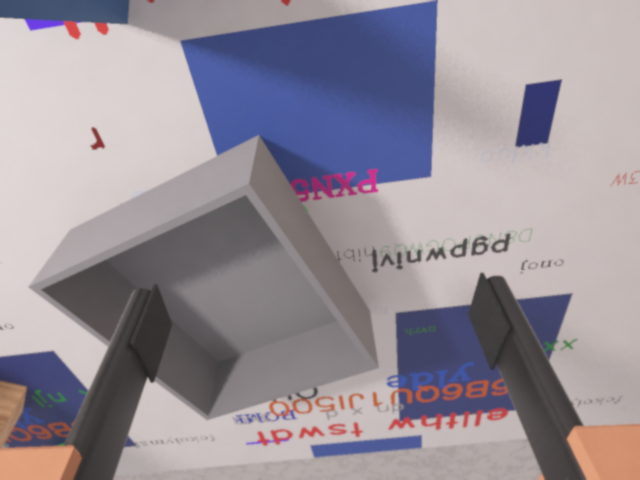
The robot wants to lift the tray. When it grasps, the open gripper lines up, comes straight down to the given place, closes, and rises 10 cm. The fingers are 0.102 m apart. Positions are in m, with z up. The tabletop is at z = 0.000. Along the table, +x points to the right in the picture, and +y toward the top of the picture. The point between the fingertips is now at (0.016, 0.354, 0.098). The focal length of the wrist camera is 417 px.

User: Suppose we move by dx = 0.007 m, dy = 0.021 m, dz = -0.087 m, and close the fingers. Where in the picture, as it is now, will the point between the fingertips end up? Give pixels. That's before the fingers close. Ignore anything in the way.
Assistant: (330, 128)

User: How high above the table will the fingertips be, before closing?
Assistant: 0.011 m

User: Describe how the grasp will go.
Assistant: A finger catches its edge, and pushes it aside.
